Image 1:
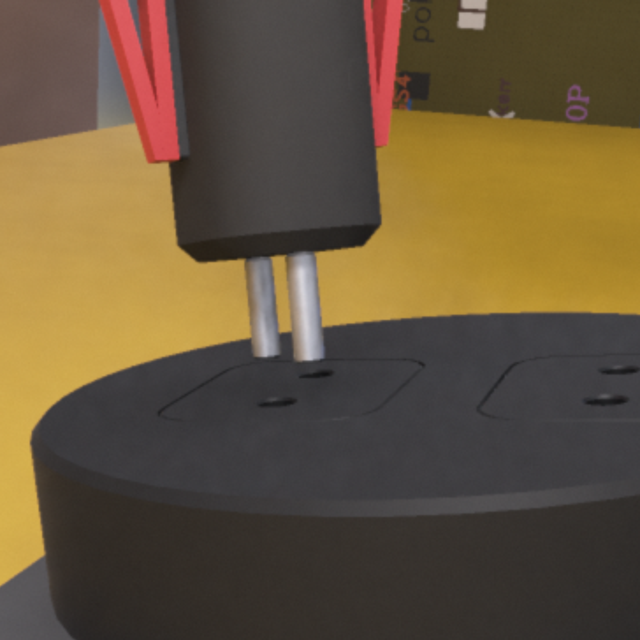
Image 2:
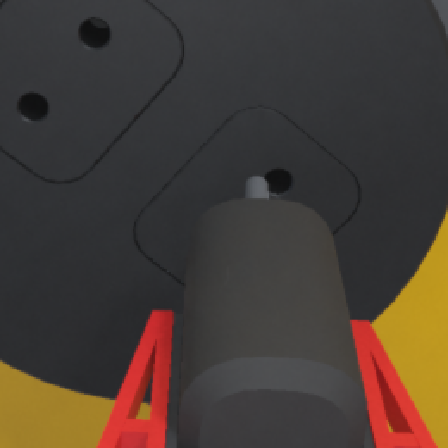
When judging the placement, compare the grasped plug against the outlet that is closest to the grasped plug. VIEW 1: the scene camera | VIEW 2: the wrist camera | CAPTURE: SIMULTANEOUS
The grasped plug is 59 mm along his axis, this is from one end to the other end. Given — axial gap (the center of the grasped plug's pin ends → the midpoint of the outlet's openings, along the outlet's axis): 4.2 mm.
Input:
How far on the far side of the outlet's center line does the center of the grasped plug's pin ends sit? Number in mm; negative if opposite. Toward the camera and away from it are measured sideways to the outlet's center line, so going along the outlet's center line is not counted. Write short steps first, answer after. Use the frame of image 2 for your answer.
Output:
Image 2: leading end at (252, 225), outlet at (245, 215)
Image 1: leading end at (287, 360), outlet at (296, 387)
Let g be the gap along the axis, d the offset away from image 2's camera, and s the offset to the right in image 2
s ≈ 1.0 mm
In image 2 it looks 2.3 mm out along the axis: 0.46 g + 0.89 d - 0.01 s = 2.3
In image 1 it looks 4.1 mm out along the axis: 0.98 g + 0.18 d - 0.11 s = 4.1
Solving: g = 4.2 mm, d = 0.4 mm
Answer: 0.4

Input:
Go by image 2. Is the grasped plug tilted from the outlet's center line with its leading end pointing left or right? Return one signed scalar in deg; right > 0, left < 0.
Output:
3

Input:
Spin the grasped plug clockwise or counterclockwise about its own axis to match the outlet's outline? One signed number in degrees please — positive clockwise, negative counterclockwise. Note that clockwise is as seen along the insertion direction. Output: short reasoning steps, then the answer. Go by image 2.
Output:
Across its leading end, its midline runs from (241, 225) to (263, 226)
Matched to the outlet, that would run from (244, 220) to (260, 231)
So it's rolled about 39° counterclockwise
Answer: 39

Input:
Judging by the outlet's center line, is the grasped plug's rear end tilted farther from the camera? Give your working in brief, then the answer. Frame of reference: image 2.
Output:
If it were straight, the grasped plug would be seen about 28° from end-on
It's seen about 35° from end-on
Its rear end leans 35 - 28 = 7° farther from the camera, so its leading end points closer to the camera
Answer: yes

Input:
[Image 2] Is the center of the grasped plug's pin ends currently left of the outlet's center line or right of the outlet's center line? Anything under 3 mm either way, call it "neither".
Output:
neither

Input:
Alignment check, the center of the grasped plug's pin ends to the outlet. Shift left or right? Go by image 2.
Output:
left
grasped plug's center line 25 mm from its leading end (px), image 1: (272, 191)
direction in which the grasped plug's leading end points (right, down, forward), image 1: [0.09, 0.99, 0.14]
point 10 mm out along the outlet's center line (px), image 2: (249, 239)
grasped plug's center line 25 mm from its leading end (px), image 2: (258, 308)
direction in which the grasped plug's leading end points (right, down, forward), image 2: [0.04, -0.50, 0.87]
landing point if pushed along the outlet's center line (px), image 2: (250, 216)
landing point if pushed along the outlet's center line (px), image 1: (290, 388)

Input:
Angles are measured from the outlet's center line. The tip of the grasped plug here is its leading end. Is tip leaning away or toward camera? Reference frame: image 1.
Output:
toward
